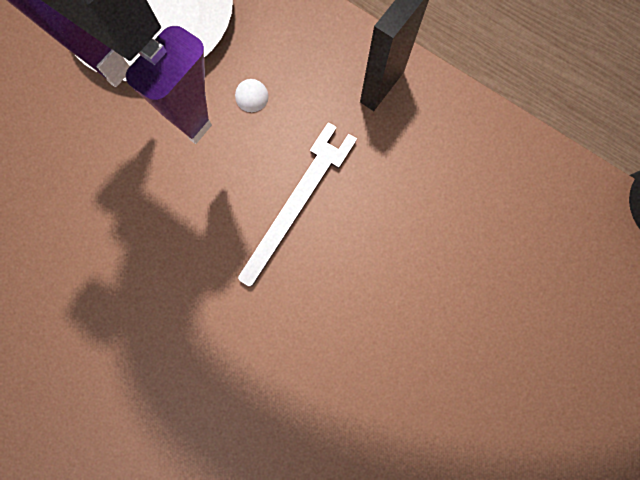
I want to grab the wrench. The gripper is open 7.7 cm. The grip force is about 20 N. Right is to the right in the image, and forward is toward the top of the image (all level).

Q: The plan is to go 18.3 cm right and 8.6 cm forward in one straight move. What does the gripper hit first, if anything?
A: The tall block
